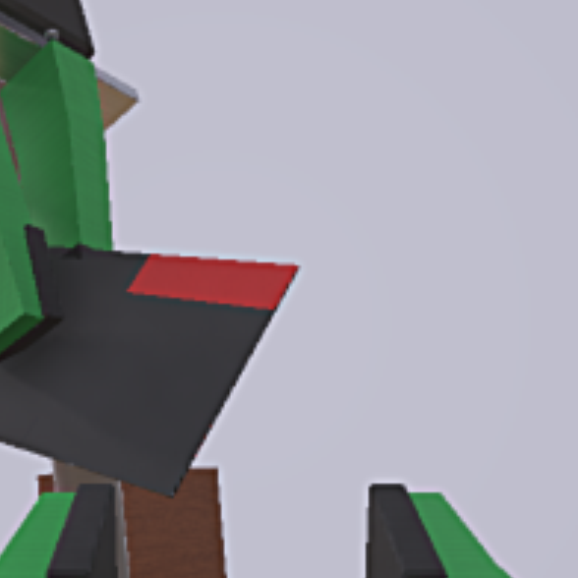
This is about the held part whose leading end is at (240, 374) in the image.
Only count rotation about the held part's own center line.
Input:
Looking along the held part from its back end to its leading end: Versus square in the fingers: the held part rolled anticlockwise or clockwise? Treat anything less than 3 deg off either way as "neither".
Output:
anticlockwise

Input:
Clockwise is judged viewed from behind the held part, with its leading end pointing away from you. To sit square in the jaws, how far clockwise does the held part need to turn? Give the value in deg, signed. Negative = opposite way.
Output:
25

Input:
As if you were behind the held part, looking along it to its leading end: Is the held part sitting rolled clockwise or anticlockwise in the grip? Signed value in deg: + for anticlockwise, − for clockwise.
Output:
25

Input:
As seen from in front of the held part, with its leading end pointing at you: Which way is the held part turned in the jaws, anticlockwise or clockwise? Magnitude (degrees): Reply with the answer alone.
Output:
clockwise, 25 deg
